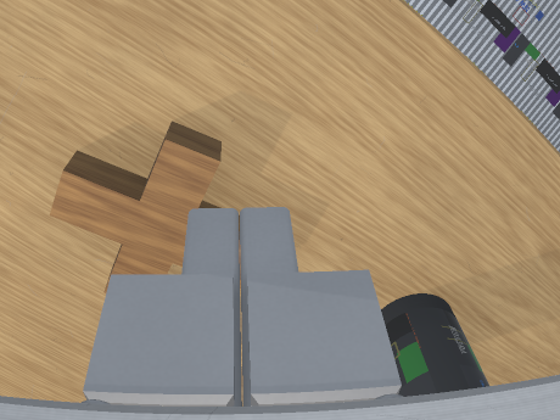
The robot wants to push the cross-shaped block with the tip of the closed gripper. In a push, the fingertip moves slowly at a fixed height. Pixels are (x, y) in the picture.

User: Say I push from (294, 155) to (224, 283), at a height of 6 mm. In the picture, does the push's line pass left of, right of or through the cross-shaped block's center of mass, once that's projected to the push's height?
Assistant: Right of it

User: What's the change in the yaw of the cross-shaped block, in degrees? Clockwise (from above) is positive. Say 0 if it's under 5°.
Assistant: 51
